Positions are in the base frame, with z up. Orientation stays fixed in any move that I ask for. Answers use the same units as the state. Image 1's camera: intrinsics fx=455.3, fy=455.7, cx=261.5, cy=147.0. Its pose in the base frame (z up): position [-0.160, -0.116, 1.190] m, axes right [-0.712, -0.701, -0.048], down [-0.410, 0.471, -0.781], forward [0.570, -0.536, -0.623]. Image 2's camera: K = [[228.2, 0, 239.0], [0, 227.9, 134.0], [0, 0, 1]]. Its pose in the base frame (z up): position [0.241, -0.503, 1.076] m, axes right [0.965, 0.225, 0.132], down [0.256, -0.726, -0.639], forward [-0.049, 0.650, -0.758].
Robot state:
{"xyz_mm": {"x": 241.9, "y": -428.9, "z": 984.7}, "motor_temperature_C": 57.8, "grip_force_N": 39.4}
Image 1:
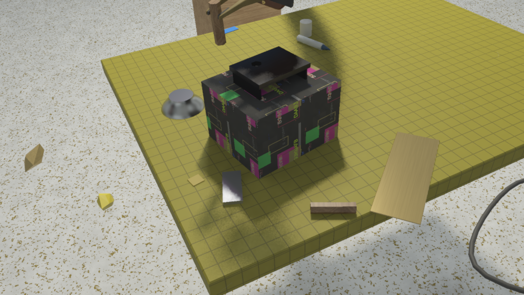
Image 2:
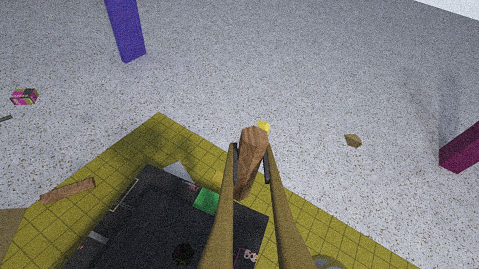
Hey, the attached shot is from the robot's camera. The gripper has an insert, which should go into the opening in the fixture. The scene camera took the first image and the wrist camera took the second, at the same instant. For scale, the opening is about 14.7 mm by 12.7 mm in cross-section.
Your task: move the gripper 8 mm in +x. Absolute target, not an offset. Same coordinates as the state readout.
{"x": 249.9, "y": -428.9, "z": 984.7}
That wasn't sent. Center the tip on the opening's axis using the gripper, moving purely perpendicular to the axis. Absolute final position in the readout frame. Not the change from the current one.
{"x": 218.1, "y": -463.7, "z": 984.7}
